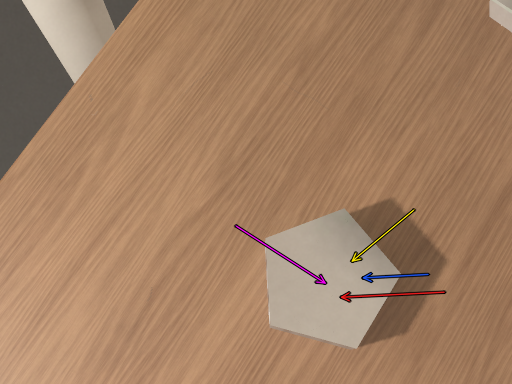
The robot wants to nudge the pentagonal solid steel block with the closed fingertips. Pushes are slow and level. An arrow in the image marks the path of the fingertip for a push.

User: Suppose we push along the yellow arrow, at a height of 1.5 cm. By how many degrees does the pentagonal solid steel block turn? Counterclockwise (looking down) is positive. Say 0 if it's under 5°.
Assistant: 0
